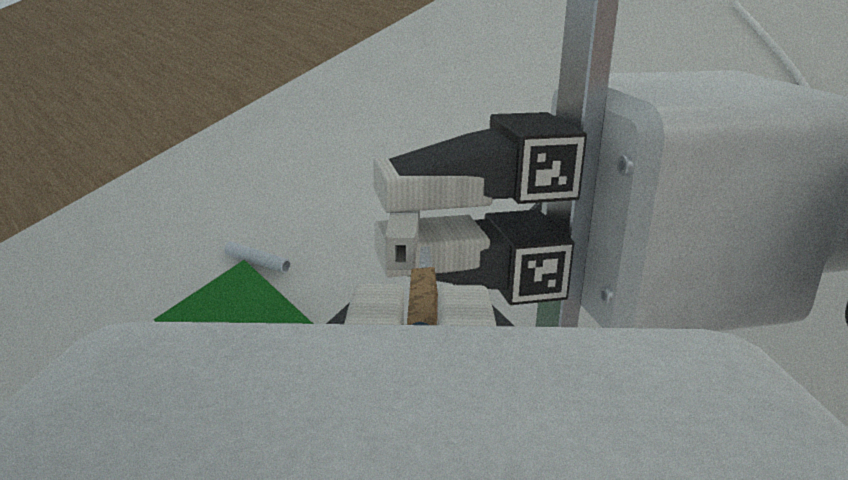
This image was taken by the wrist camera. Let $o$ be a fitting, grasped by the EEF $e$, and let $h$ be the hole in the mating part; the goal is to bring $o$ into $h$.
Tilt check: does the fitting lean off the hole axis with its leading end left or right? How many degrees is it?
Left, 1°
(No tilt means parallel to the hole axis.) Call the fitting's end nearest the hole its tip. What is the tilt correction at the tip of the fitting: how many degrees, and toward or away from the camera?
6° away from the camera
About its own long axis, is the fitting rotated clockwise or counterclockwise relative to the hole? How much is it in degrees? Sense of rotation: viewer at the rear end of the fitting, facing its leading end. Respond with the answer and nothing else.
Counterclockwise, 7°
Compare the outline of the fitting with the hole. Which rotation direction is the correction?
Clockwise
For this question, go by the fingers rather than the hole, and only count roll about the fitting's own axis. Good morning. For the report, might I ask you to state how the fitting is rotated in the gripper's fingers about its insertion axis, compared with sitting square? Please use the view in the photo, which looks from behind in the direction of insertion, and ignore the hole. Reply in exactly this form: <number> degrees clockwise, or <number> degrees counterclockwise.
7 degrees counterclockwise
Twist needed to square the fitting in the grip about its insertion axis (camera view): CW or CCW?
CW
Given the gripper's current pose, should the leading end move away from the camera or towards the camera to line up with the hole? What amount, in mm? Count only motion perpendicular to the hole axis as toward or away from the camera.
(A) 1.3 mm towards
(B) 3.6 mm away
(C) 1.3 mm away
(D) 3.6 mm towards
C
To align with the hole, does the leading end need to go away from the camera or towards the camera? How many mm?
Away, 1.3 mm
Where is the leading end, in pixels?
x=426, y=252
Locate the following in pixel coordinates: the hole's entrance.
x=400, y=253
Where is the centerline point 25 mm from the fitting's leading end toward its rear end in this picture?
x=423, y=320
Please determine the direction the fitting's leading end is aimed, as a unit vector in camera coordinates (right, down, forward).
[0.03, -0.49, 0.87]
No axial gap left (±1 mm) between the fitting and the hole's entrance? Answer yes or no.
Yes
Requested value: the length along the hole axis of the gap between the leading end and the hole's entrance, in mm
0.8 mm
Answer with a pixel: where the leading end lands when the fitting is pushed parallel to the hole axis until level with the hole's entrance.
x=426, y=250
